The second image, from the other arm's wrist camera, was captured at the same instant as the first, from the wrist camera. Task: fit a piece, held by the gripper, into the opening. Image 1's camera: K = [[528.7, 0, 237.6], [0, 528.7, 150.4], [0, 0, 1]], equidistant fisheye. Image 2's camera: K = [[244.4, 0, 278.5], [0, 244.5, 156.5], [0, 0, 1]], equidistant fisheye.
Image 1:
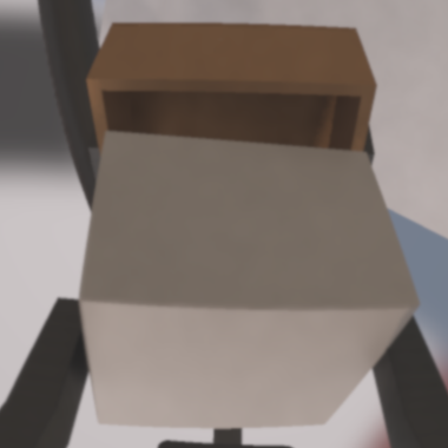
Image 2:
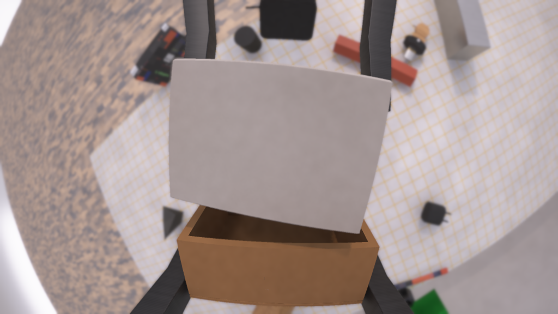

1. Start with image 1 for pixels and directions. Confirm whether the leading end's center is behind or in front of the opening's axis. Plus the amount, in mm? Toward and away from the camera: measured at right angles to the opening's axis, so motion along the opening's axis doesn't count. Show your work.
Image 1: leading end at (221, 228), opening at (229, 187)
Image 2: leading end at (275, 182), opening at (279, 201)
Let g be the gap along the axis, d the offset away from image 1's camera, and s the offset to the right in image 1
s ≈ -1.5 mm
In image 1 it looks 10.0 mm out along the axis: 0.7 g + 0.71 d + 0.01 s = 10.0
In image 2 it looks 6.9 mm out along the axis: 0.9 g - 0.44 d - 0.01 s = 6.9
Solving: g = 9.8 mm, d = 4.4 mm
So: 4.4 mm behind
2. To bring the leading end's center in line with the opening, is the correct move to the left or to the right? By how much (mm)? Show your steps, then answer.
Leading end at (221, 228), opening at (229, 187)
Gap along the axis ≈ 9.9 mm
Pushed straight in, it lands at (223, 199)
Its miss has a component of 6.1 px to the left
Scale that way ≈ 4.0 px/mm
Offset = 6.1 / 4.0 = 1.5 mm
So: 1.5 mm right
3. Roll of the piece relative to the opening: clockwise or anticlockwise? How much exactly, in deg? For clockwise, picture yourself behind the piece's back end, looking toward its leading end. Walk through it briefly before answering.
Across its leading end, its midline runs from (106, 221) to (330, 233)
Matched to the opening, that would run from (107, 232) to (334, 223)
So it's rolled about 8° clockwise
So: 8 degrees clockwise
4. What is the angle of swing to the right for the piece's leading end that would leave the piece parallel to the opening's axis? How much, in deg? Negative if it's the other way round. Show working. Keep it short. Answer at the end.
Leading end at (221, 228)
30 mm back along its center line: (229, 338)
If it were straight, that would be at (217, 338)
The difference has a component of 12.8 px to the right
At about 4.91 px/mm, that's 12.8 / 4.91 = 2.6 mm
Its back end leans asin(2.6 / 30) = 5° that way, so its leading end points to the left
So: 5
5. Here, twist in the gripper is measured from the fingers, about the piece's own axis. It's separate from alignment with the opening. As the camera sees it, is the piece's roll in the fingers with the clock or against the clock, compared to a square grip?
with the clock
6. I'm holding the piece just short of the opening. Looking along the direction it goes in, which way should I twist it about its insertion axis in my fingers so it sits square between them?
Counterclockwise
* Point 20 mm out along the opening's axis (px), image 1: (227, 250)
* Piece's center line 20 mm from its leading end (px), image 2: (282, 129)
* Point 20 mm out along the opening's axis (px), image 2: (281, 153)
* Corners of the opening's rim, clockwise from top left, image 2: (226, 175), (334, 178), (368, 241), (188, 235)
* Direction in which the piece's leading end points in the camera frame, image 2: [-0.12, 0.95, 0.27]
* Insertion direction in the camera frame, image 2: [-0.03, 0.96, 0.27]
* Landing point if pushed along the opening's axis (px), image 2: (275, 206)
